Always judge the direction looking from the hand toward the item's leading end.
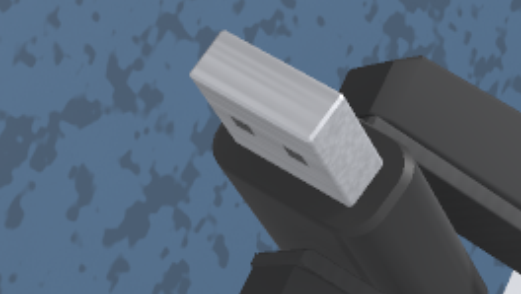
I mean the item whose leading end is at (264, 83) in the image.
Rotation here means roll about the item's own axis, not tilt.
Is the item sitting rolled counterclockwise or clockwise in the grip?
Counterclockwise
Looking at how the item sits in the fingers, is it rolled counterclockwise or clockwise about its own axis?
Counterclockwise
